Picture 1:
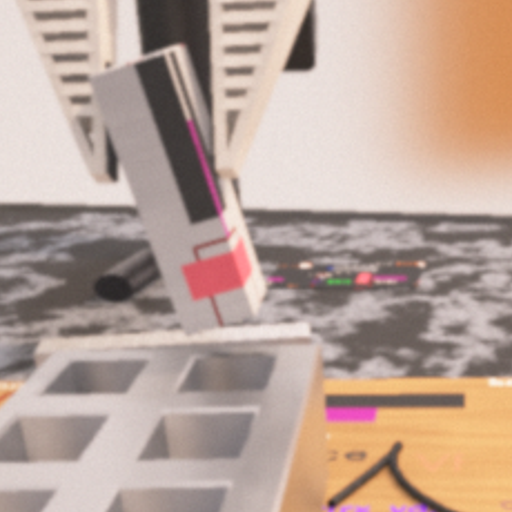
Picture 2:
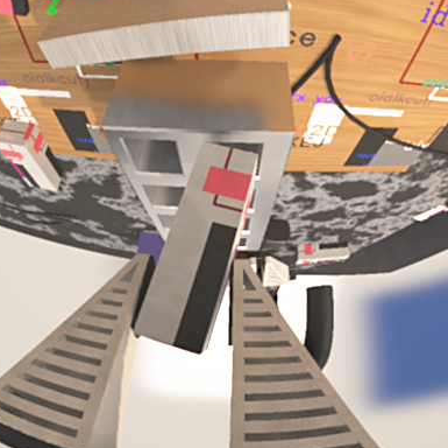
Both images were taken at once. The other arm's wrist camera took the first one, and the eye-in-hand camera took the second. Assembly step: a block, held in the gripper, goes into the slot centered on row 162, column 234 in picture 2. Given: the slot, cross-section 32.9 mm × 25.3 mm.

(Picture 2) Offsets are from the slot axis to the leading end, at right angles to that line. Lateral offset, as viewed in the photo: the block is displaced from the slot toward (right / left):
Left

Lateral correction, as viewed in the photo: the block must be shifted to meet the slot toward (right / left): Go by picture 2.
Right

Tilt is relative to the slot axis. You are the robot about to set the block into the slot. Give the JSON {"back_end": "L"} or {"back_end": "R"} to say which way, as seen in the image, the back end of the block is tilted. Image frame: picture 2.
{"back_end": "L"}

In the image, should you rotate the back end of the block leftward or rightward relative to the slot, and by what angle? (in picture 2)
Rightward, 14°

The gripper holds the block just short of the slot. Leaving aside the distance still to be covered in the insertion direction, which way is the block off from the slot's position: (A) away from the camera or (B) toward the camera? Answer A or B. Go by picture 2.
B

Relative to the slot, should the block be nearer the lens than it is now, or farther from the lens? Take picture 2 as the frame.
Farther

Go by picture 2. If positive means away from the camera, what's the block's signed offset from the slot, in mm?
-18.4 mm
